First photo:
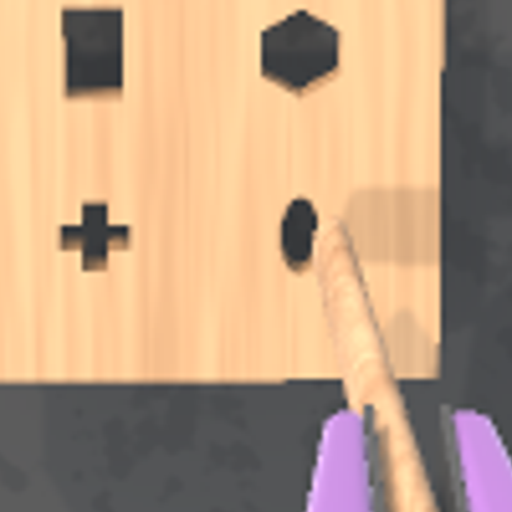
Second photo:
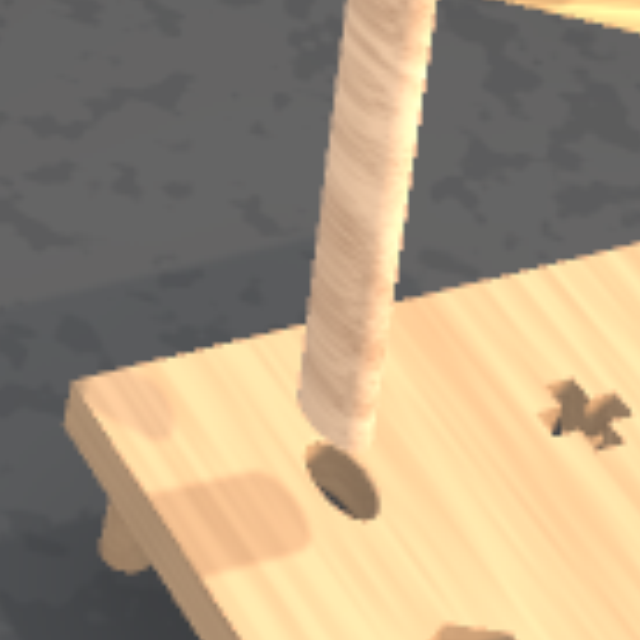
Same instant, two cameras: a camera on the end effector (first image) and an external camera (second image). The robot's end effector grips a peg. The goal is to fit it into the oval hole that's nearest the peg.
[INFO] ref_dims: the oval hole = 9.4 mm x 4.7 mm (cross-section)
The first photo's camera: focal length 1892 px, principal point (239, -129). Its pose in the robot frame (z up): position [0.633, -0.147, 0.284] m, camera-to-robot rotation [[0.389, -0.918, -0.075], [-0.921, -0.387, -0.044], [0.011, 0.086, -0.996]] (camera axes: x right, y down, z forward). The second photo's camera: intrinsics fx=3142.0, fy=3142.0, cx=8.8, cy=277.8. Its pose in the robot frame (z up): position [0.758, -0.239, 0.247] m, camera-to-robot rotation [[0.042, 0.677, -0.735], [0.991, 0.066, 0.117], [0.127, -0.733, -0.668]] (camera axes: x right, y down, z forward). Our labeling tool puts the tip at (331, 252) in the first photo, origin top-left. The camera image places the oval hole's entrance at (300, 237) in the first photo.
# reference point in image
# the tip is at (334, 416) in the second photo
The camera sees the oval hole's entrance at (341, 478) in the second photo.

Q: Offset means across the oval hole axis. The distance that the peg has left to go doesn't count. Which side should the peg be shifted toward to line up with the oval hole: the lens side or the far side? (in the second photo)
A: the far side

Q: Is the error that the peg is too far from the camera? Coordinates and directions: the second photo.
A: No

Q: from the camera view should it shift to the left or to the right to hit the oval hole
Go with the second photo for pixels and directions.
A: to the right

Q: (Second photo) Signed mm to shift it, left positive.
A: -2 mm

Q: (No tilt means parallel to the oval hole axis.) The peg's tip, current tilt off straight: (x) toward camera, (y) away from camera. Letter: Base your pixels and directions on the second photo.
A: x

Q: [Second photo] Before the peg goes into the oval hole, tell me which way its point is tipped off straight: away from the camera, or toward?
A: Toward
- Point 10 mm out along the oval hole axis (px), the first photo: (304, 261)
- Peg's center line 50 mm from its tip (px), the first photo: (394, 469)
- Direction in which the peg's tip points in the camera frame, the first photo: [-0.06, -0.18, 0.98]
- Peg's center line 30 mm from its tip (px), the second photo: (375, 113)
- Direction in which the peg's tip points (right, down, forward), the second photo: [-0.04, 0.78, 0.62]
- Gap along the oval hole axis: 9 mm
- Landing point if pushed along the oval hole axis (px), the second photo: (312, 493)
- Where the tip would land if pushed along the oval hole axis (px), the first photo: (327, 231)

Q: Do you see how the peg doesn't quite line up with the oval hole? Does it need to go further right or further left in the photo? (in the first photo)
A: It needs to go further left.

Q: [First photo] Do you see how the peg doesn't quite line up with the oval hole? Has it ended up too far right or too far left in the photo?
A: It's ended up too far right.
